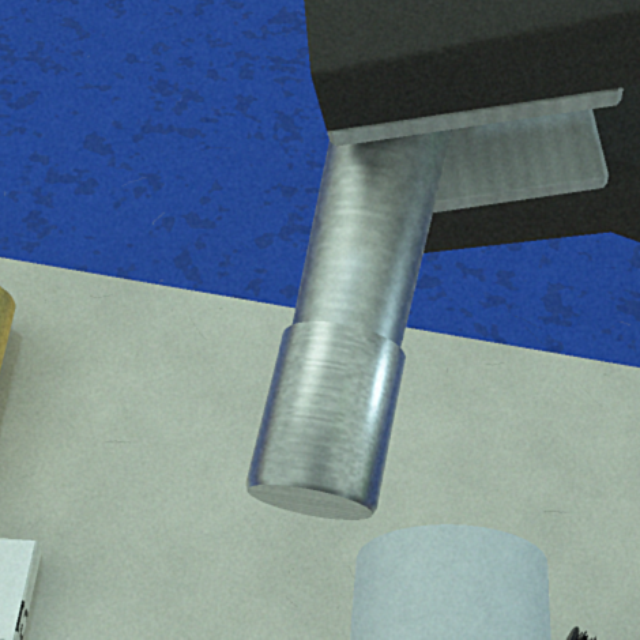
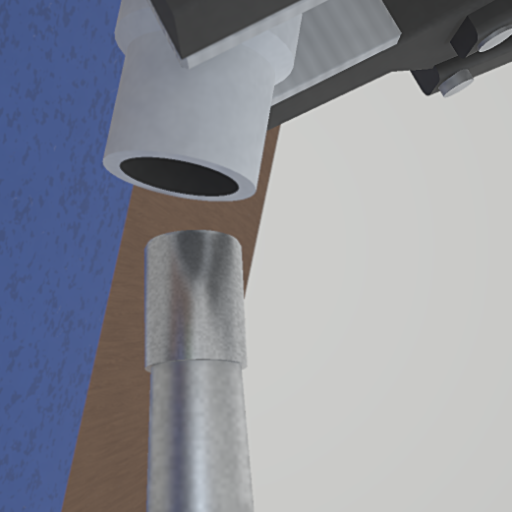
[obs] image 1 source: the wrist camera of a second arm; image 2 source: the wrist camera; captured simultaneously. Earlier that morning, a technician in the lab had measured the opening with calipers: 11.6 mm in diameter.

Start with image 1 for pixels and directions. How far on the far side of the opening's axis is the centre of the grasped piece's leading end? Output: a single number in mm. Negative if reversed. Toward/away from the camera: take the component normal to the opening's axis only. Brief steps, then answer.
Image 1: tip at [310, 503], opening at [451, 564]
Image 2: tip at [192, 245], opening at [179, 178]
Let g be the gap along the axis, d the offset away from image 1's camera, and s the offset to the right in image 1
s ≈ -11.4 mm
In image 1 it looks 4.4 mm out along the axis: 0.93 g - 0.37 d - 0.03 s = 4.4
In image 2 it looks 2.9 mm across the axis (right is positive): -0.98 d - 0.21 s = 2.9
Solving: g = 4.2 mm, d = -0.5 mm
Answer: -0.5
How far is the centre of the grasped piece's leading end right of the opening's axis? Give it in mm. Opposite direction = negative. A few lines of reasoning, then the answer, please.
Tip at [310, 503], opening at [451, 564]
Gap along the axis ≈ 4.2 mm
Pushed straight in, it lands at [304, 553]
Its miss has a component of 148.0 px left
Scale that way ≈ 13.02 px/mm
Offset = 148.0 / 13.02 = 11.4 mm
Answer: -11.4
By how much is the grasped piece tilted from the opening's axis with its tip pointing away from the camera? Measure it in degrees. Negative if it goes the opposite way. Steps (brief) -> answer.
Tip at [310, 503]
30 mm back along its center line: [380, 181]
If it were straight, that would be at [342, 218]
The difference has a component of 47.8 px towards the camera
At about 7.11 px/mm, that's 47.8 / 7.11 = 6.7 mm
Its back end leans asin(6.7 / 30) = 13° that way, so its tip points away from the camera
Answer: 13
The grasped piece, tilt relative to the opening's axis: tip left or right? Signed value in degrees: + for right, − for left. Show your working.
Tip at [310, 503]
30 mm back along its center line: [380, 181]
If it were straight, that would be at [342, 218]
The difference has a component of 37.6 px right
At about 10.56 px/mm, that's 37.6 / 10.56 = 3.6 mm
Its back end leans asin(3.6 / 30) = 7° that way, so its tip points left
Answer: -7
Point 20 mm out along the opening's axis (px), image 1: [455, 349]
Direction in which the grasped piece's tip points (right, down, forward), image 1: [-0.16, 0.89, -0.43]
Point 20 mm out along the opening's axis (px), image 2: [138, 388]
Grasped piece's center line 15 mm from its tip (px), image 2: [196, 383]
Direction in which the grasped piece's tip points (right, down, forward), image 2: [-0.02, -0.95, 0.32]
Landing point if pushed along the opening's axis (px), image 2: [199, 209]
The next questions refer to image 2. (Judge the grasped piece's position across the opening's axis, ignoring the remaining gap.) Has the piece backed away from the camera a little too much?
Yes
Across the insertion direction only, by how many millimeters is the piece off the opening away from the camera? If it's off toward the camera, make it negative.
+11.1 mm
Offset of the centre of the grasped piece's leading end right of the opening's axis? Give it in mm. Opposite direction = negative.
2.7
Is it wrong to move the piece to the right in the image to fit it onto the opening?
Yes
